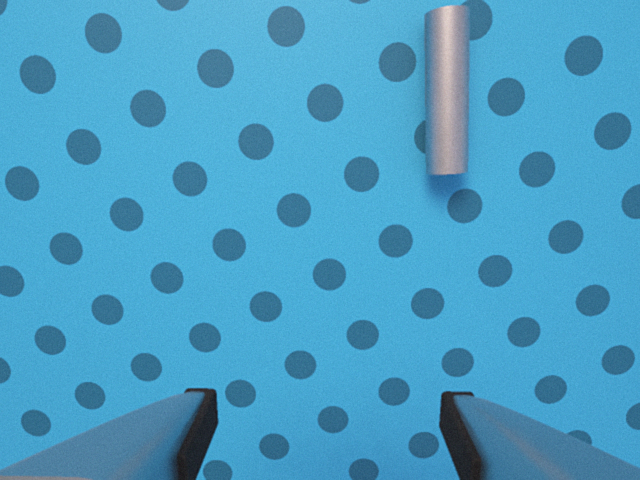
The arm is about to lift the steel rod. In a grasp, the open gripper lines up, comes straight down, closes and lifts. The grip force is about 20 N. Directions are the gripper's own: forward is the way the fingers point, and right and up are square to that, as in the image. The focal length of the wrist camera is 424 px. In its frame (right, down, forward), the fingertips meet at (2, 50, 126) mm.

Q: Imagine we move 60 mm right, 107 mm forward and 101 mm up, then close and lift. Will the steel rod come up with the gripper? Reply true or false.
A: false
